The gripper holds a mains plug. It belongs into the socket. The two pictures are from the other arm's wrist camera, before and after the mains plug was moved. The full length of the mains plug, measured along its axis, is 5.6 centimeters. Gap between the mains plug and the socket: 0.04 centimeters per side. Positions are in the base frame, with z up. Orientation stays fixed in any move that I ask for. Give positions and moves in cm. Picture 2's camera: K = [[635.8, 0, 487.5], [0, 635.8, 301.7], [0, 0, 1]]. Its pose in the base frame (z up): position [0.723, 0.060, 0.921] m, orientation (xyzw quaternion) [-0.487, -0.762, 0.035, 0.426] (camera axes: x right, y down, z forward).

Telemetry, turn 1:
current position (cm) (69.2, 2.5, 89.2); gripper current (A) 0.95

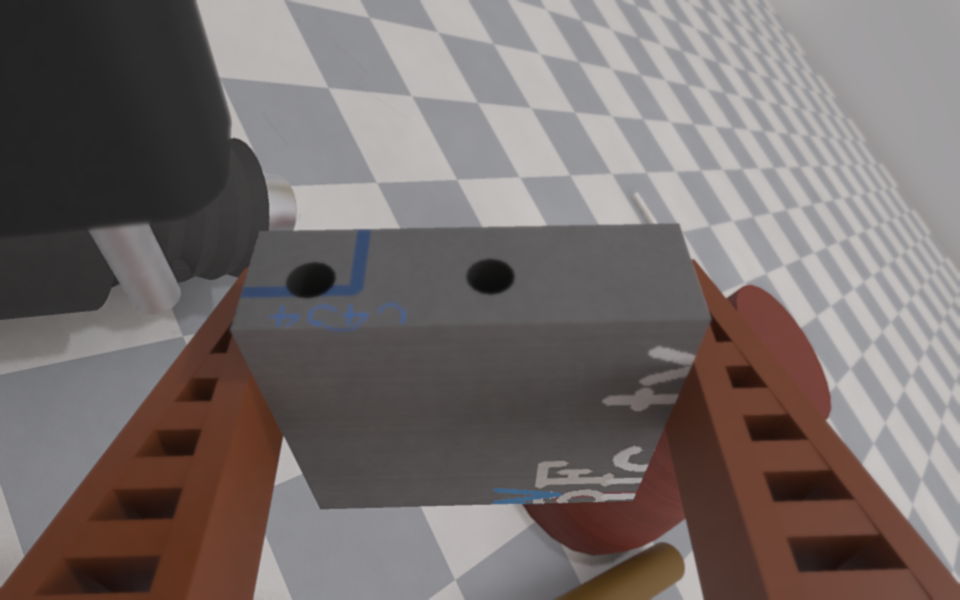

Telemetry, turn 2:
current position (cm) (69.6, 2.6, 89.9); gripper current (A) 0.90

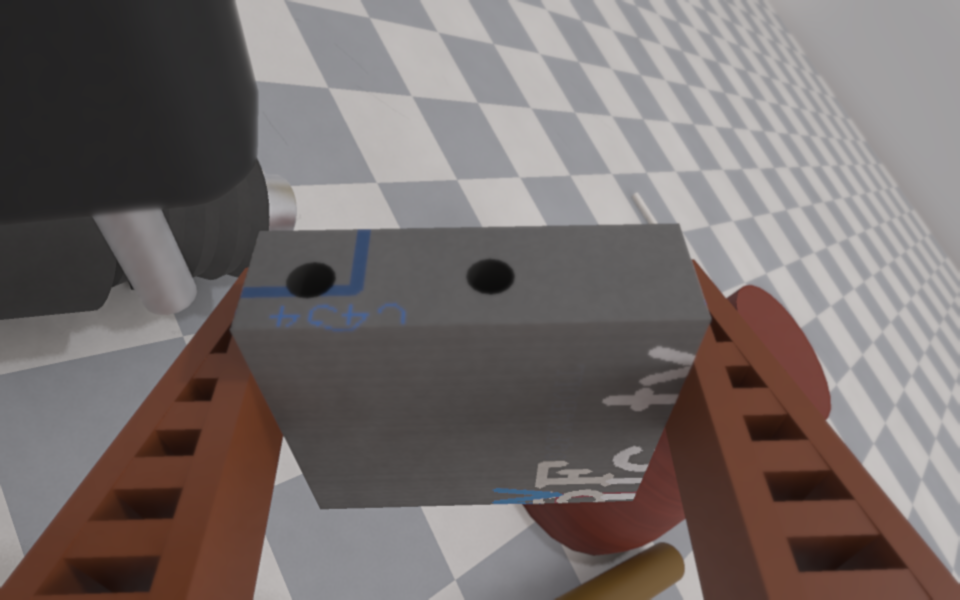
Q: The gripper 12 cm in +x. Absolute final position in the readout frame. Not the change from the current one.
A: (81.6, 2.6, 89.9)
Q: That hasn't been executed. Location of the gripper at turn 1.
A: (69.2, 2.5, 89.2)
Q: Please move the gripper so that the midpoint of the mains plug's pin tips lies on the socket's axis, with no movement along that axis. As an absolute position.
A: (68.1, 4.6, 91.6)
